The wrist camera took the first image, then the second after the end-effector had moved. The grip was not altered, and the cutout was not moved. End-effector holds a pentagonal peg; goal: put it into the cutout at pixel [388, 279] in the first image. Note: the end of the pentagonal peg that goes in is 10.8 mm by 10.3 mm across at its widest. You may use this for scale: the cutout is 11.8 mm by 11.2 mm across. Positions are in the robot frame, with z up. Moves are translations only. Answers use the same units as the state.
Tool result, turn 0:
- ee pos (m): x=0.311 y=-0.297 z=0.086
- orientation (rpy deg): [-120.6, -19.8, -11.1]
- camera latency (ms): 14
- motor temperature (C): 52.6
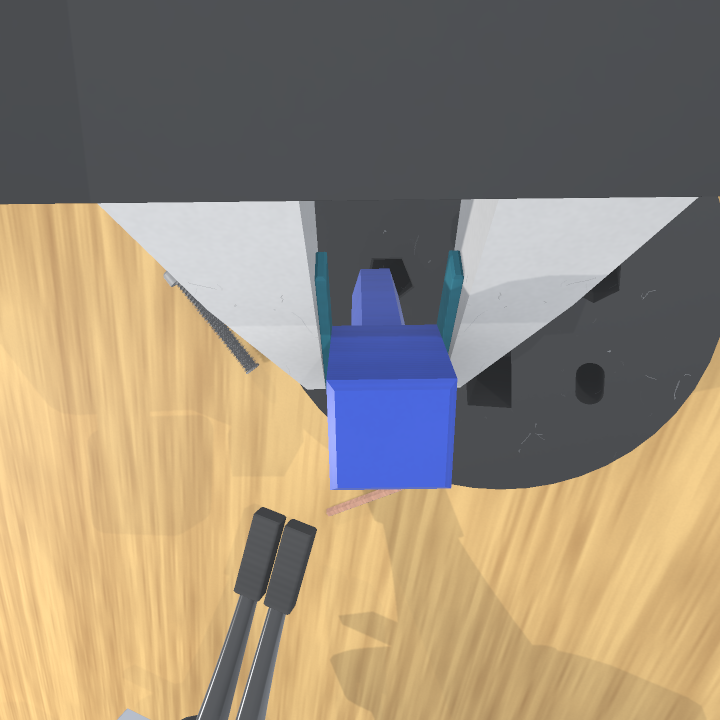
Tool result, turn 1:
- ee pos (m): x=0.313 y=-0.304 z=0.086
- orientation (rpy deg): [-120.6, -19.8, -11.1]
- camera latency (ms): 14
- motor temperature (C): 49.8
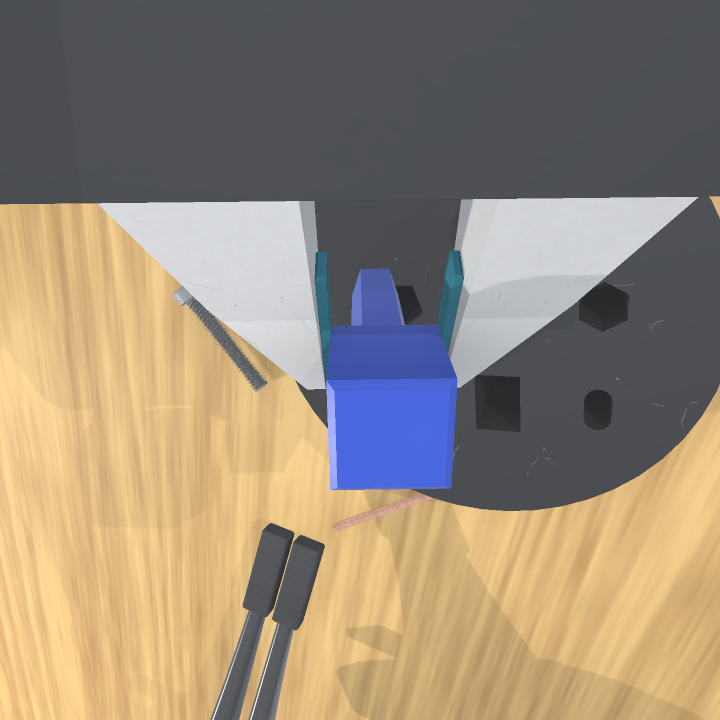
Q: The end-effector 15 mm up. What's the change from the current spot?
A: x=0.000 y=0.000 z=0.015
